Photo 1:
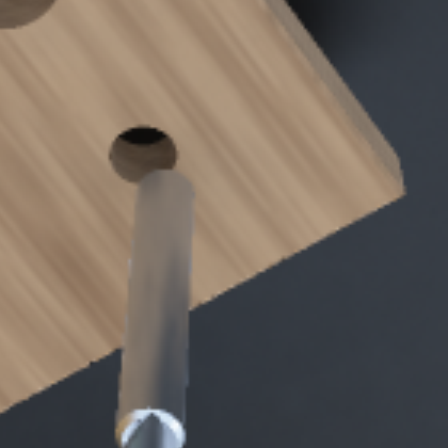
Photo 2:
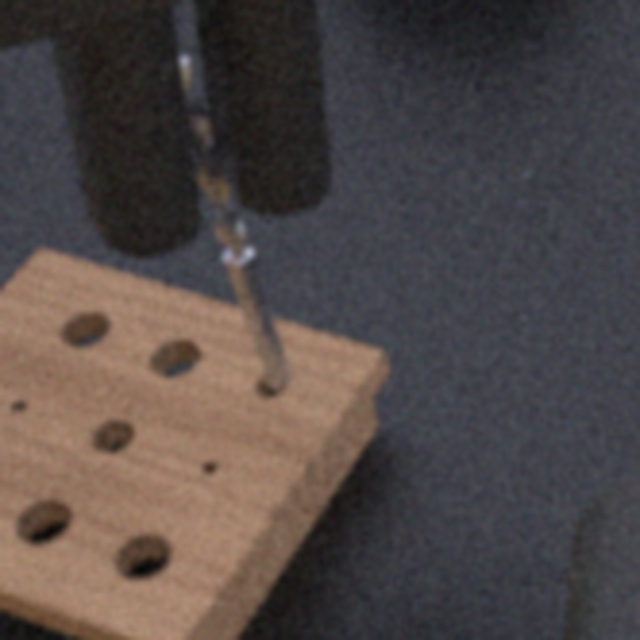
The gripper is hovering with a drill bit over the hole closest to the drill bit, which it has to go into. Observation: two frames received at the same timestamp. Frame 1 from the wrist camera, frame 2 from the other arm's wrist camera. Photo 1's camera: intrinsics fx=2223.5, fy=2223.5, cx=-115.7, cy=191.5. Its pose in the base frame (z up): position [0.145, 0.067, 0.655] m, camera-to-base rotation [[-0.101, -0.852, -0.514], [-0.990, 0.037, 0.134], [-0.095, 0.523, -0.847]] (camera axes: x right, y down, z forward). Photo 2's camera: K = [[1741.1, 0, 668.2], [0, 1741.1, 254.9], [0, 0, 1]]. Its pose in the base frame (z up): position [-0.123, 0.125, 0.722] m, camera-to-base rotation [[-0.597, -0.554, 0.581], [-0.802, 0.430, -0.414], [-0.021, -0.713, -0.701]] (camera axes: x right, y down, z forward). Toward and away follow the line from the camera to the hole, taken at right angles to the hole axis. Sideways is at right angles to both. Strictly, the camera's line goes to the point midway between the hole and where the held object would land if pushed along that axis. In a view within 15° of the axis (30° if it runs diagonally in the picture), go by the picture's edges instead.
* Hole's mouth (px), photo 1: (143, 155)
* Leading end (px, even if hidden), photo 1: (165, 191)
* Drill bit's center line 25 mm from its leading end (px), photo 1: (152, 400)
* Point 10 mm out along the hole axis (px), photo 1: (143, 230)
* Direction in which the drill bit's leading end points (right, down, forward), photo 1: [0.14, -0.52, 0.84]
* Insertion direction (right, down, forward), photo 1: [0.10, -0.52, 0.85]
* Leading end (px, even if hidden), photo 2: (280, 380)
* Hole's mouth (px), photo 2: (269, 387)
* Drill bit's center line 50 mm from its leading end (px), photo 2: (201, 145)
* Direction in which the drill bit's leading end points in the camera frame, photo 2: [0.06, 0.69, 0.72]
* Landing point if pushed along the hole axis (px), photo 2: (283, 389)
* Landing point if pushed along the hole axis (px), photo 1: (165, 175)

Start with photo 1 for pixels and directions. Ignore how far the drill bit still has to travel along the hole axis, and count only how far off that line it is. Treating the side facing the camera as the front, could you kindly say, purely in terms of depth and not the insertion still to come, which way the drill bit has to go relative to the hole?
Toward the front

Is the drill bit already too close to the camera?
No

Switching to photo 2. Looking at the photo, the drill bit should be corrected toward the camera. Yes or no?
No

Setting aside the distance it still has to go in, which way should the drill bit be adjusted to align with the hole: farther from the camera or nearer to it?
Farther
